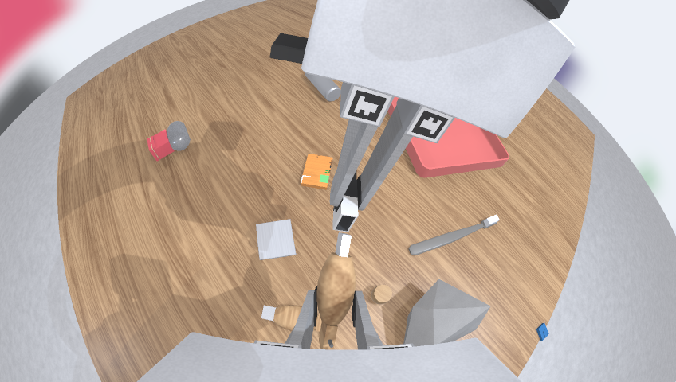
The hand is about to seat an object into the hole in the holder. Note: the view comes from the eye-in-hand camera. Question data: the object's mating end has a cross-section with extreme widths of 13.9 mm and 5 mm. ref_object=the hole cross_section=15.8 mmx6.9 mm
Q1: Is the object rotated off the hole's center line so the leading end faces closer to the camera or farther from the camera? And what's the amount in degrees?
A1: 32 degrees closer
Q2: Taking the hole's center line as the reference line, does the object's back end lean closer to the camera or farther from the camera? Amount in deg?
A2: 32 degrees farther
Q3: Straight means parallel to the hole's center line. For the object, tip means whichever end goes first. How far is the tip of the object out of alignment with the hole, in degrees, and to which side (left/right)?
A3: 9 degrees, right
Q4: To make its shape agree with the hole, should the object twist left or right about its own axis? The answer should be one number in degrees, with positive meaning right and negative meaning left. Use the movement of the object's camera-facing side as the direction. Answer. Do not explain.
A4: 2
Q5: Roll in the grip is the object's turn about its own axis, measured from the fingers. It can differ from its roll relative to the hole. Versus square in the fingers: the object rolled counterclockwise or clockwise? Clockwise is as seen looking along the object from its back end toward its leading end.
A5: clockwise
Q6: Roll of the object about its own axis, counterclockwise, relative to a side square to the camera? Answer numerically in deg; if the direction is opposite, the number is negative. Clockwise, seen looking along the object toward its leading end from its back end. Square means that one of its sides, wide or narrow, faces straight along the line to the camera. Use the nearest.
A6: -12
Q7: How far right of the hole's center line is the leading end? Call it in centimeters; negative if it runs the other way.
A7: -0.01
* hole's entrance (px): (344, 223)
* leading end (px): (344, 233)
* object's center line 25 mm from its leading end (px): (337, 274)
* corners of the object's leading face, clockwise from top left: (338, 232), (346, 233), (351, 235), (342, 234)
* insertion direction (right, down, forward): [0.02, -0.77, 0.63]
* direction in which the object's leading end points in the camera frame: [0.16, -0.98, 0.11]
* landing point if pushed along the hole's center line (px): (344, 224)
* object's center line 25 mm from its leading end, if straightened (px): (344, 273)
